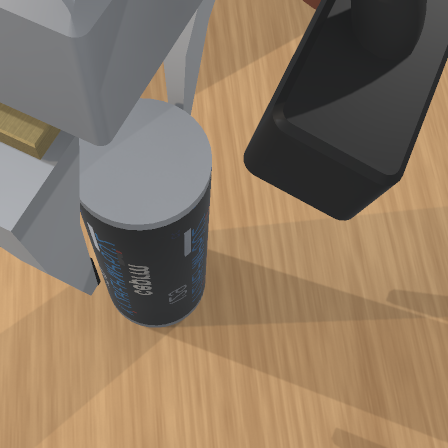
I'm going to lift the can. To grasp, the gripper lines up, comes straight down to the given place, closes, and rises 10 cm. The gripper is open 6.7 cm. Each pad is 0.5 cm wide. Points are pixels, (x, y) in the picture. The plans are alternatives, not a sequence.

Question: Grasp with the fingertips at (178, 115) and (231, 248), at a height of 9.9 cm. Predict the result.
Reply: It slips out as the fingers close.

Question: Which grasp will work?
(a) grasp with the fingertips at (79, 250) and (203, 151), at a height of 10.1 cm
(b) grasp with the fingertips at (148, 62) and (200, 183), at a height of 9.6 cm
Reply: (a)

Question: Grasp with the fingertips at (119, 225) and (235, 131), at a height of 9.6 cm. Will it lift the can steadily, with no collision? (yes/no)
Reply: no

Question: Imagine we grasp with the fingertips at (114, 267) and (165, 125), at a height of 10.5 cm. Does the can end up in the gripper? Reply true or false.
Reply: true

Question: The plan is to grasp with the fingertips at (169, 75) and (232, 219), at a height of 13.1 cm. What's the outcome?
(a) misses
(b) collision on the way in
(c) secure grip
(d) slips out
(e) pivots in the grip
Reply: d

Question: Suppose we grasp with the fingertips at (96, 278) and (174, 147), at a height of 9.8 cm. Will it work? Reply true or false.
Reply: true
